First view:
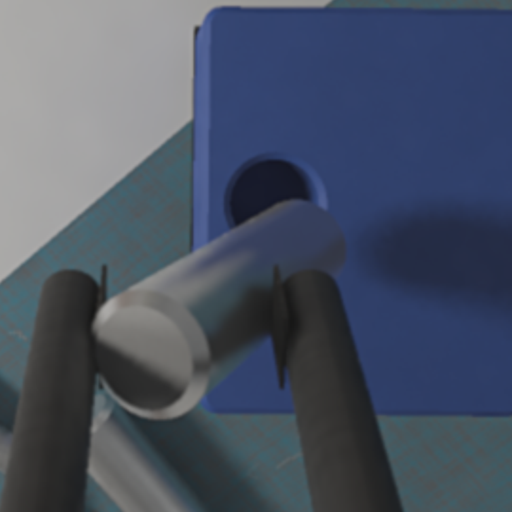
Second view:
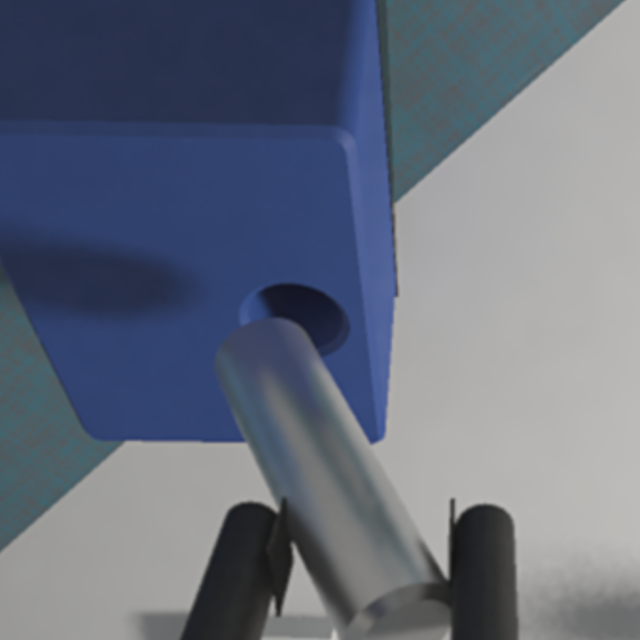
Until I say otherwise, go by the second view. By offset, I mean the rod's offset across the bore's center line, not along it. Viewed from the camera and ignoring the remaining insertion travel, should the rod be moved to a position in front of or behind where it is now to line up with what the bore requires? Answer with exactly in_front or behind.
behind
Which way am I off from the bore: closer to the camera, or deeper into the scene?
Closer to the camera.
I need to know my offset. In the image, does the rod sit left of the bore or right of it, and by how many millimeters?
Left of it, 6.0 mm
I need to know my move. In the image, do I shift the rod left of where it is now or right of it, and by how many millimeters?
Right of it, 6.0 mm
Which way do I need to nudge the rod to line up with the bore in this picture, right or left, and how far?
Right, 6.0 mm
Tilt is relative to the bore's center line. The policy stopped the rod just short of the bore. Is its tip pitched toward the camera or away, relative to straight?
Its tip is pitched away from the camera.
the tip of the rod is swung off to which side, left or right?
left
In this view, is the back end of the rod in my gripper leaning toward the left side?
No
